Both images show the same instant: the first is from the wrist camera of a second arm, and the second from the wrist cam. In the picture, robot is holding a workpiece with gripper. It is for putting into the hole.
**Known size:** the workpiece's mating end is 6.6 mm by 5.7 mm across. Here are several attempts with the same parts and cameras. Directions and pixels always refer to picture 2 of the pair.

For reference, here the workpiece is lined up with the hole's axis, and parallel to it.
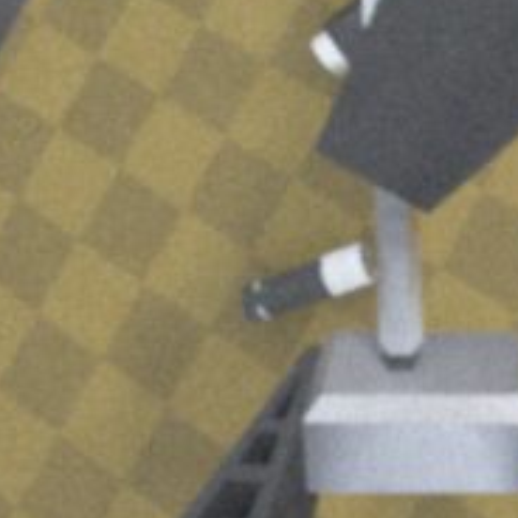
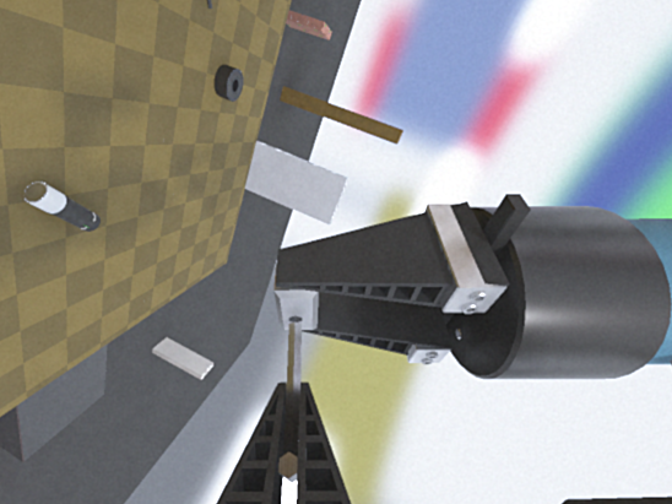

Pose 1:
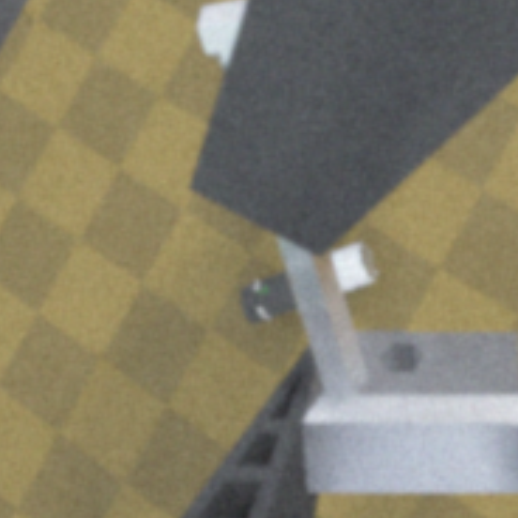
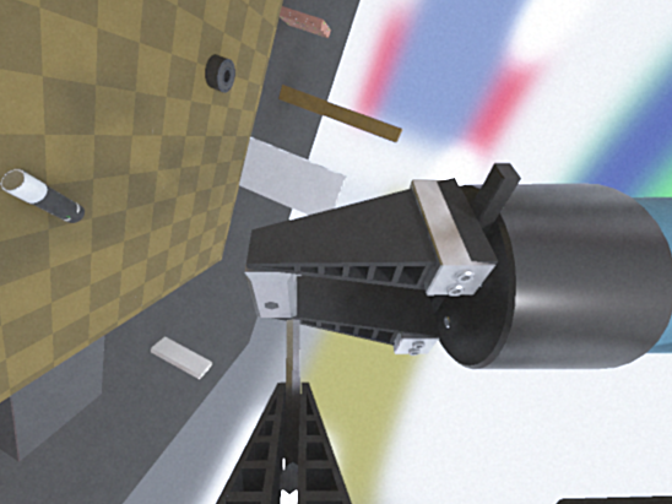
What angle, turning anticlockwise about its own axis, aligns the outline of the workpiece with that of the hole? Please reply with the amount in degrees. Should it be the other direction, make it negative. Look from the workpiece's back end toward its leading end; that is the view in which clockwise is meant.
0
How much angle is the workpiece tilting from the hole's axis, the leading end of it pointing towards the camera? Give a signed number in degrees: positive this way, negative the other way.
+11
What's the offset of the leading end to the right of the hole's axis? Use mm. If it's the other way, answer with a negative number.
+9.9
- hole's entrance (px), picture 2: (271, 305)
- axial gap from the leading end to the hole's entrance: 3.6 mm

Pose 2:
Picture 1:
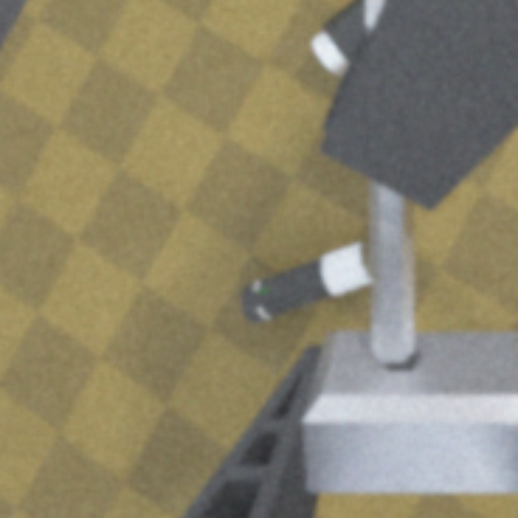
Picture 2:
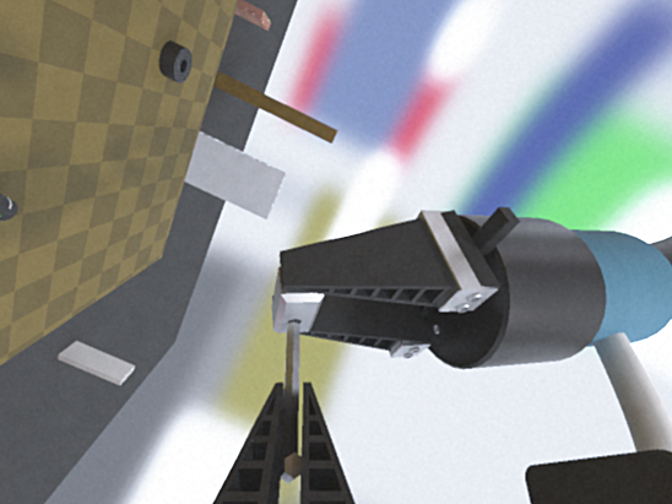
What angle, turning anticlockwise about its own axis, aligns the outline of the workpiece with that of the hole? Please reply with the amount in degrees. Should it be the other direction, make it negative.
-2
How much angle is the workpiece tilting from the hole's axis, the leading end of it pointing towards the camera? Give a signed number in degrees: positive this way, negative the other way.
-2
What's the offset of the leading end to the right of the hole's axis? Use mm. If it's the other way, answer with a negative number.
-0.6
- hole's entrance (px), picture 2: (294, 322)
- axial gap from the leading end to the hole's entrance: 0.5 mm

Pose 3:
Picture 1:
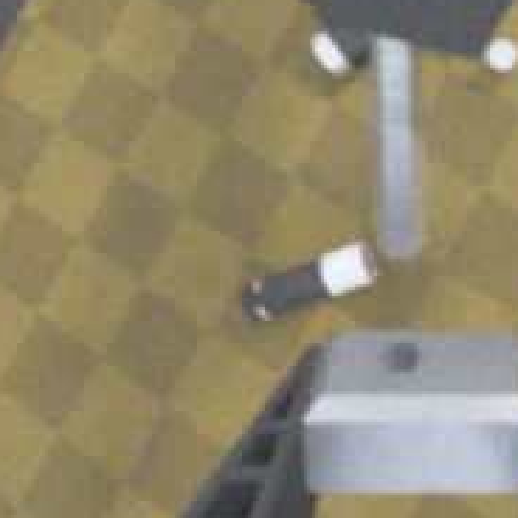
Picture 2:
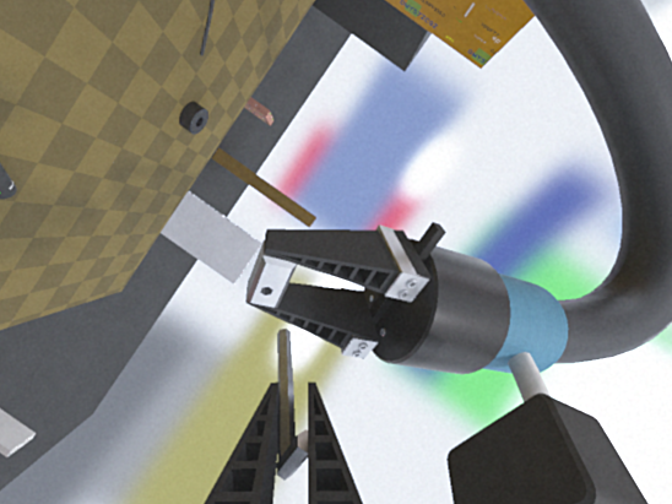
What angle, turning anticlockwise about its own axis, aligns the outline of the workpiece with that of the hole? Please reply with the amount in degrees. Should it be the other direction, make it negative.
-1
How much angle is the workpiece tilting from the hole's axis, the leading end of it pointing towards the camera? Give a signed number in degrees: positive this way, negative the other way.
0
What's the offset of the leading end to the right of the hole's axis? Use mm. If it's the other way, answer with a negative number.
+8.6
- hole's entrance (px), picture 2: (266, 291)
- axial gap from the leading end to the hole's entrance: 25.9 mm
